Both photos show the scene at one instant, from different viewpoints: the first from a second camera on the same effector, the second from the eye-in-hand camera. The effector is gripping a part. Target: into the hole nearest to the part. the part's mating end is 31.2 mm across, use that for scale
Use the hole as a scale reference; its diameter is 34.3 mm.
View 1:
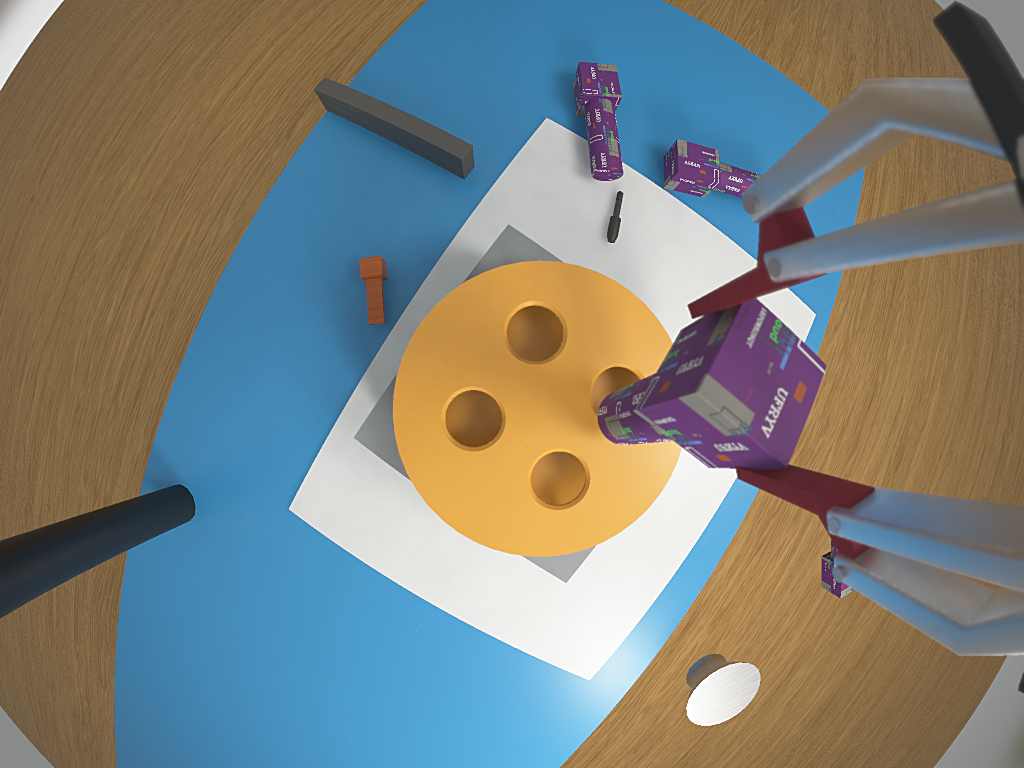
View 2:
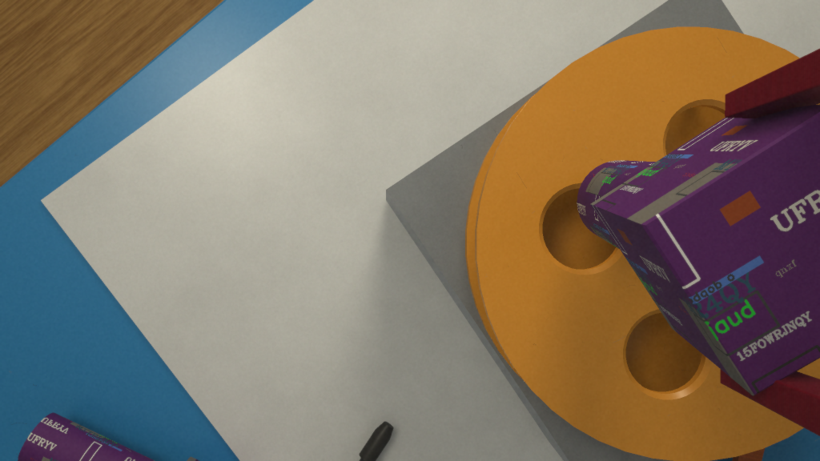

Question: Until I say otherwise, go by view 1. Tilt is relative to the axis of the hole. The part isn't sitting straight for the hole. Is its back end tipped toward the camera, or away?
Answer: Away
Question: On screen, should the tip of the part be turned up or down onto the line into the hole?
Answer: up
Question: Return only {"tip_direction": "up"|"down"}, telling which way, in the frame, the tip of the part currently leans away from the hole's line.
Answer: {"tip_direction": "down"}
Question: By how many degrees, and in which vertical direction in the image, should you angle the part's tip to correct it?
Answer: 10° up
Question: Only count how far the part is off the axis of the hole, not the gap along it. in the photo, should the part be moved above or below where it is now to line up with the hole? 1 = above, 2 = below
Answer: 1
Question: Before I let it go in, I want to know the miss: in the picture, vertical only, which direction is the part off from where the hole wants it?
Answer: Down
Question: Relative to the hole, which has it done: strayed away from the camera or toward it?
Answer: toward
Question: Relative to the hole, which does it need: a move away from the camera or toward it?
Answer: away
